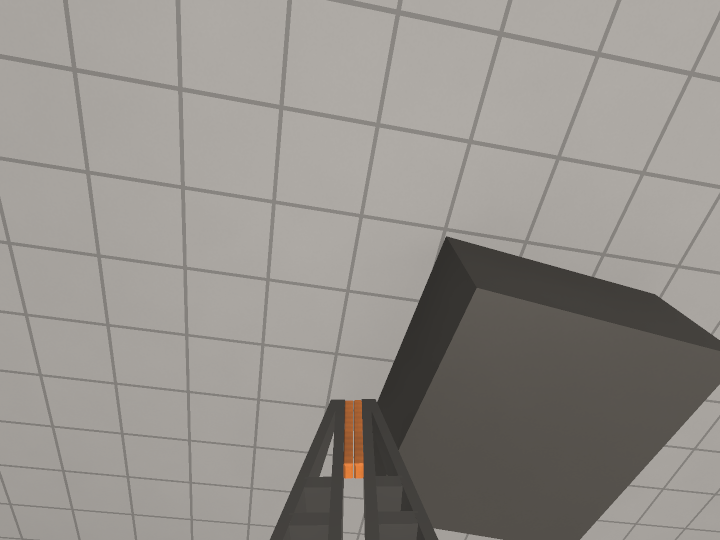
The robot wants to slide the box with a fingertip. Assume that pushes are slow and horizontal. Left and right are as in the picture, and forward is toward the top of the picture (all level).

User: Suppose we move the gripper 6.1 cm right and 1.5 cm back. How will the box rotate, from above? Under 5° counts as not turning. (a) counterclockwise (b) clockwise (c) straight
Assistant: c

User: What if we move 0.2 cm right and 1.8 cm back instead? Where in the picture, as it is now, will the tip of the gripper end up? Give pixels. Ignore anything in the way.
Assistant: [361, 446]
